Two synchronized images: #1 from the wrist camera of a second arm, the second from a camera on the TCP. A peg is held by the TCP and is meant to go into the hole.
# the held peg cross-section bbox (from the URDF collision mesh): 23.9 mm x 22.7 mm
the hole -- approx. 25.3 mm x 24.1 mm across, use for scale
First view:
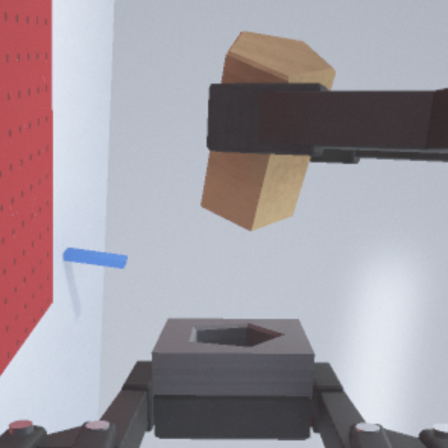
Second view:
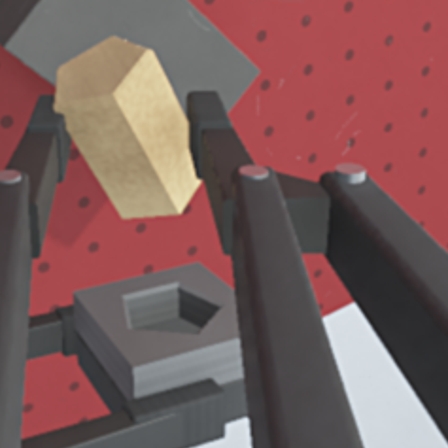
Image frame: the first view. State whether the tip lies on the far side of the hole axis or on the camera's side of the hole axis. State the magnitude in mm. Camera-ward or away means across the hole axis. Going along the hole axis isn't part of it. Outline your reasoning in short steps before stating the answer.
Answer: The first view: tip at (245,204), hole at (233,334)
The second view: tip at (161,185), hole at (170,307)
Let g be the gap along the axis, d the offset away from the first view's camera, and s the offset to the right in the first view
s ≈ 2.8 mm
In the first view it looks 33.1 mm out along the axis: 0.97 g + 0.24 d = 33.1
In the second view it looks -1.2 mm across the axis (right is positive): 0.9 d + 0.43 s = -1.2
Solving: g = 34.8 mm, d = -2.7 mm
Final answer: camera's side, 2.7 mm

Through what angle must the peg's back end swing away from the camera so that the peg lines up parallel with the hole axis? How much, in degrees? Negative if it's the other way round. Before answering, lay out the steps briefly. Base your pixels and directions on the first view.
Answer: If it were straight, the peg would be seen about 88° from end-on
It's seen about 59° from end-on
Its back end leans 88 - 59 = 29° towards the camera, so its tip points away from the camera
Final answer: 29

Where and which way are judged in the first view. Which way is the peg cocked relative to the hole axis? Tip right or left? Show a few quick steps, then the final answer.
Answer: Tip at (245,204)
30 mm back along its center line: (272,85)
If it were straight, that would be at (247,74)
The difference has a component of 24.0 px right
At about 4.35 px/mm, that's 24.0 / 4.35 = 5.5 mm
Its back end leans asin(5.5 / 30) = 11° that way, so its tip points left
Final answer: left

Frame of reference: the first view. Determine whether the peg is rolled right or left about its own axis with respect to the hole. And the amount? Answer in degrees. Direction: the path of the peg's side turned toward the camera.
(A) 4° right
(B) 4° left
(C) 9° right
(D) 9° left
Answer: D

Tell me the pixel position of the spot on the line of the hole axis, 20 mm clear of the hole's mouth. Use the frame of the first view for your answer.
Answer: (233,261)

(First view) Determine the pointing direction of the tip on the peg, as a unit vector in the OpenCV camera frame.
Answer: [-0.18, 0.66, 0.73]

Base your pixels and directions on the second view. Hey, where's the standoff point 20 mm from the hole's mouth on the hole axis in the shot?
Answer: (168,236)

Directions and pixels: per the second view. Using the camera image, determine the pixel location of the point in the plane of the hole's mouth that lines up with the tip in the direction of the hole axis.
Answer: (165,315)

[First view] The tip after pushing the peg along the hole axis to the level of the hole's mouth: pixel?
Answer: (243,336)

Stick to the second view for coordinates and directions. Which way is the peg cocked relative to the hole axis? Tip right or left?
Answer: right

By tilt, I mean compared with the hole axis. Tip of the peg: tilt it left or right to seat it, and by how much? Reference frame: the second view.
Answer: Left by 21°
